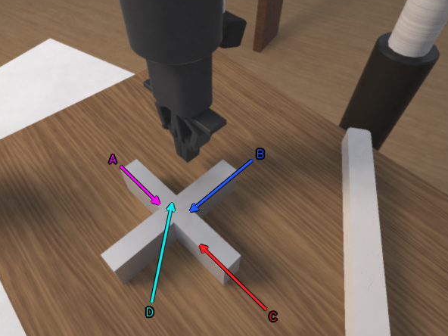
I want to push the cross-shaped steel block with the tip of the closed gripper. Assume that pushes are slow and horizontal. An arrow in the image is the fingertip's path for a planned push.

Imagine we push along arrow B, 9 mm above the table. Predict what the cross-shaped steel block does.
It slides along with almost no turn.
